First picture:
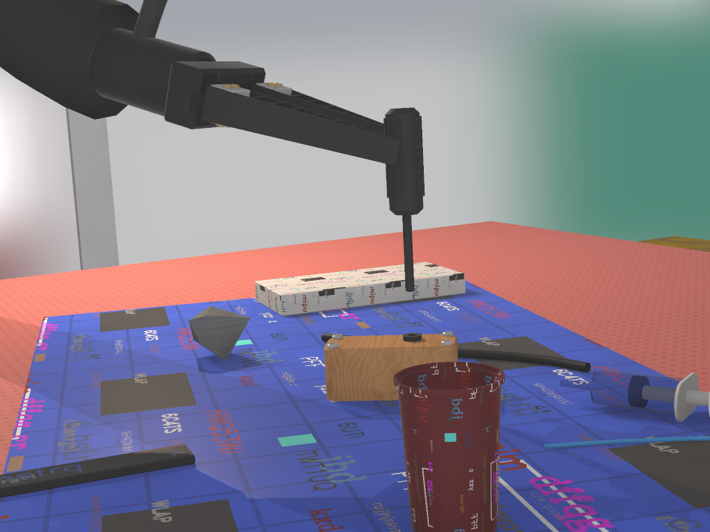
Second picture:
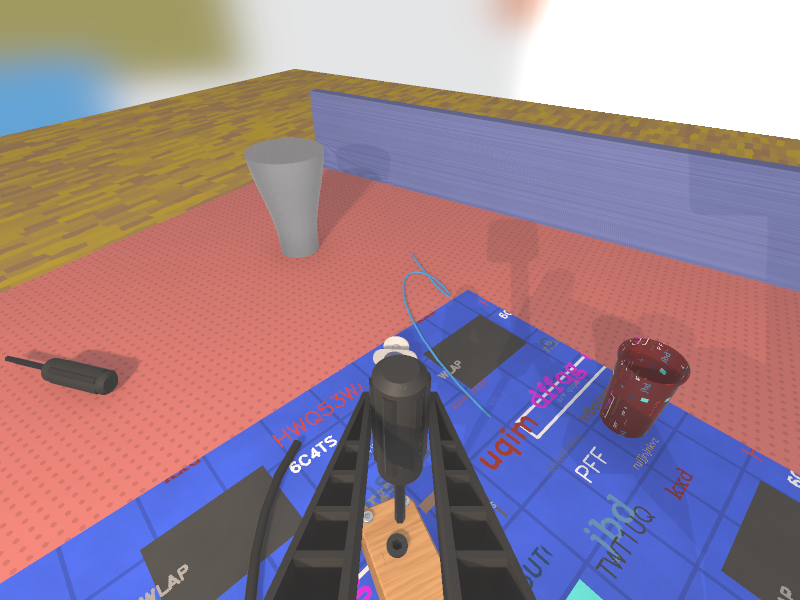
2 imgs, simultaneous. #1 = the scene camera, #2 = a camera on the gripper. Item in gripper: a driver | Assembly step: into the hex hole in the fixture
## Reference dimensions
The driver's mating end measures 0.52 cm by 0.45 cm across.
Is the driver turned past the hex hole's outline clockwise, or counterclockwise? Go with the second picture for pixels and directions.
clockwise
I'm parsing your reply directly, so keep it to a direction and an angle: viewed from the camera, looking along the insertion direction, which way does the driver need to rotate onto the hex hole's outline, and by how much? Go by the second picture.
counterclockwise 24°
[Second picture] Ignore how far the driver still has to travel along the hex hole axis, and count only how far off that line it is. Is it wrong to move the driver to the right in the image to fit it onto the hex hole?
Yes
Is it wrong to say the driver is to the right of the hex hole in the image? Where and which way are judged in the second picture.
No
